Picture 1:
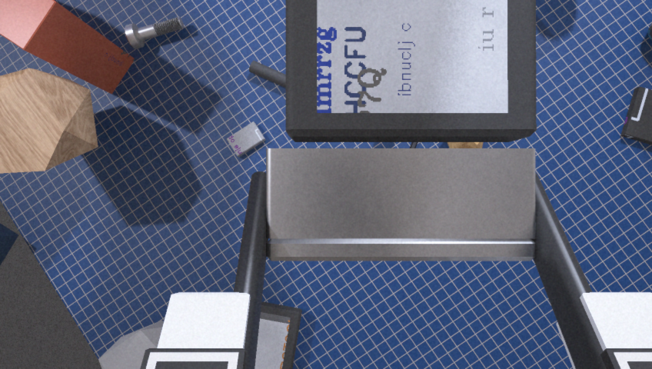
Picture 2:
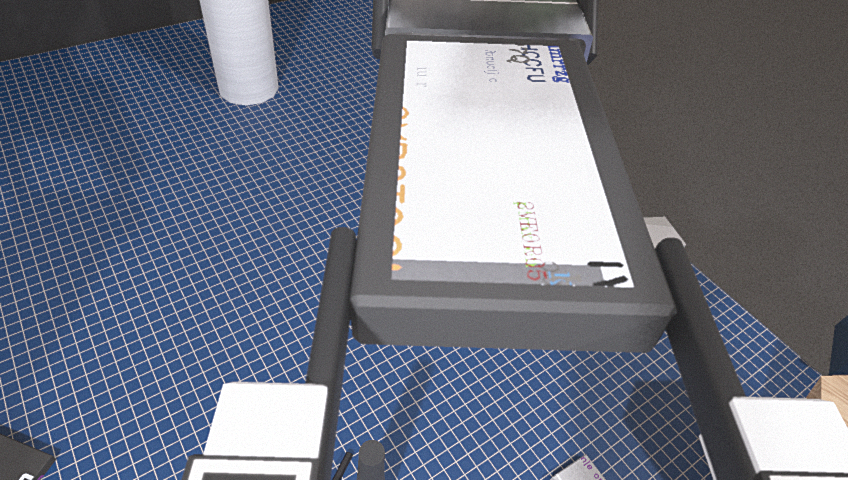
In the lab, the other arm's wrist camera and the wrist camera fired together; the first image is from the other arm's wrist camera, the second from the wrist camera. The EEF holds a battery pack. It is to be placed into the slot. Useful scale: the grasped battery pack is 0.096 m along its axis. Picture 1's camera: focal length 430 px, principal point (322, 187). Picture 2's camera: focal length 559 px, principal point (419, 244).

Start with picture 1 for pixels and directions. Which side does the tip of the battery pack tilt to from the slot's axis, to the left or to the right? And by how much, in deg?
0°

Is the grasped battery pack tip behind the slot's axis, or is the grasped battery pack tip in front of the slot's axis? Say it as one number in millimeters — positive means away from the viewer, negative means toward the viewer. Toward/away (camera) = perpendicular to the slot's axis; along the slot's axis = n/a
-1.5

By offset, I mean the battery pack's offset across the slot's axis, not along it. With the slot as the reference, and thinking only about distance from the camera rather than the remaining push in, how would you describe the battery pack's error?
Closer to the camera than the target

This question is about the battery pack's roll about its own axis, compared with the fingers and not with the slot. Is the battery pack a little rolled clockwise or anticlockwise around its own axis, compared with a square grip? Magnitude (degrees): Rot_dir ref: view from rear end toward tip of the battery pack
0°

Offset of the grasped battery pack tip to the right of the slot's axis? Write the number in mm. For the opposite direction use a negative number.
2.8
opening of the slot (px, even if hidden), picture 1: (394, 152)
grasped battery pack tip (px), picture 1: (406, 139)
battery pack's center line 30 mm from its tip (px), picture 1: (405, 14)
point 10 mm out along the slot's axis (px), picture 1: (394, 111)
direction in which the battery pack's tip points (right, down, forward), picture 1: [0.00, 1.00, -0.01]
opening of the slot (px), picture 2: (486, 59)
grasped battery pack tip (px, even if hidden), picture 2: (479, 58)
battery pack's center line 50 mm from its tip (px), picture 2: (491, 165)
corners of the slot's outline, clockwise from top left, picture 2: (389, 31), (588, 39), (575, 85), (390, 79)
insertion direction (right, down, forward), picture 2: [0.02, -0.73, 0.68]
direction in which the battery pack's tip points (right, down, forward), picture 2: [0.02, -0.73, 0.68]
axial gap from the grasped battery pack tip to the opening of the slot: 2.9 mm
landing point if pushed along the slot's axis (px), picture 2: (478, 53)
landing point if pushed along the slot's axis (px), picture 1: (406, 151)

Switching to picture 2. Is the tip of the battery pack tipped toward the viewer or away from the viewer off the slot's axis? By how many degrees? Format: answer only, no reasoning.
0°
